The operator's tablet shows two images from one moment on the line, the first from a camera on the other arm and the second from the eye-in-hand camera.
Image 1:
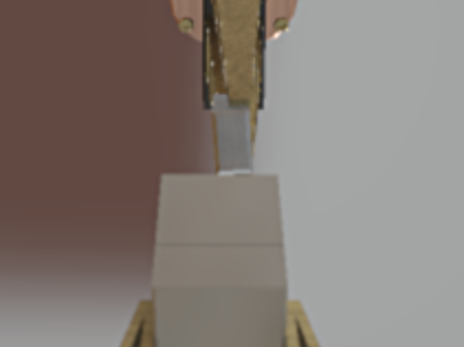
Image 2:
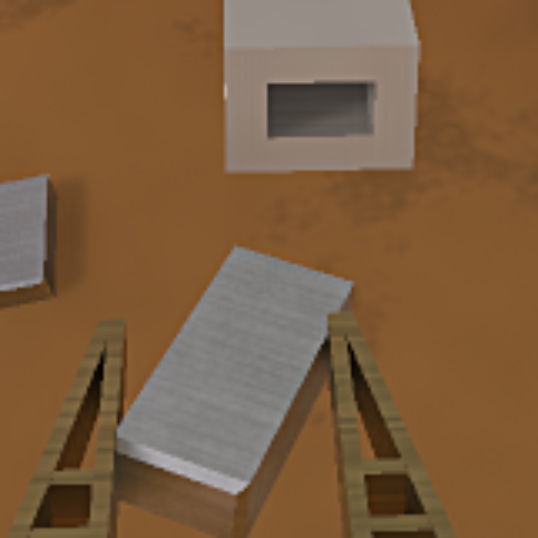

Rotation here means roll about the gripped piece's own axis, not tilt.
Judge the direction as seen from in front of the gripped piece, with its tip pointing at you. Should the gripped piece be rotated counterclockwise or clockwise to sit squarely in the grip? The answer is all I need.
clockwise

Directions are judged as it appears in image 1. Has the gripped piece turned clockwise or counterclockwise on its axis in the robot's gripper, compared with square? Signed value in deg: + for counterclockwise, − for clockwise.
4

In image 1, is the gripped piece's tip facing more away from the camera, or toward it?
toward
